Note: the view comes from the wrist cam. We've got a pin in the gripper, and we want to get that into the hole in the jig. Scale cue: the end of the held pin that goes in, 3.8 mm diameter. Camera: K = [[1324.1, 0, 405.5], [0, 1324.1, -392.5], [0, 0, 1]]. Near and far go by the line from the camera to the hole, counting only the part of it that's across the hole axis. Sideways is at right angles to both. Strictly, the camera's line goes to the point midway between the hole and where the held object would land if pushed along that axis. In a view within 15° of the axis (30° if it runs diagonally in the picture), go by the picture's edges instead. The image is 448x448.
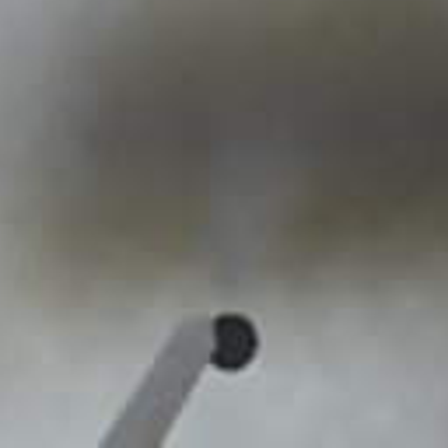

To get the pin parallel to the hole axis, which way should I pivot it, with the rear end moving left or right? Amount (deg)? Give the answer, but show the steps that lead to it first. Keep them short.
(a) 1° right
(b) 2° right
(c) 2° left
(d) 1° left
Tip at (208, 316)
20 mm back along its center line: (145, 421)
If it were straight, that would be at (157, 420)
The difference has a component of 10.2 px left
At about 13.9 px/mm, that's 10.2 / 13.9 = 0.7 mm
Its rear end leans asin(0.7 / 20) = 2° that way, so its tip points right
Final answer: b
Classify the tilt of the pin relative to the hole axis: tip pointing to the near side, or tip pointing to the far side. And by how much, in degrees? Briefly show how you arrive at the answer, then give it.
If it were straight, the pin would be seen about 21° from end-on
It's seen about 23° from end-on
Its rear end leans 23 - 21 = 2° to the far side, so its tip points to the near side
Final answer: Near side, 2°
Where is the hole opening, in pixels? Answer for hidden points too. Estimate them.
(230, 342)
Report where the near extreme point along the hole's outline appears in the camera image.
(242, 315)
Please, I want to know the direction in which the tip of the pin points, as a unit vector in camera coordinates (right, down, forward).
[0.08, 0.15, 0.99]
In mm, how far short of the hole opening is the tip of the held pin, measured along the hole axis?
3.2 mm
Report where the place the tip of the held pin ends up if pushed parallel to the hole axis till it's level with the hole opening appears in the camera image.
(214, 303)
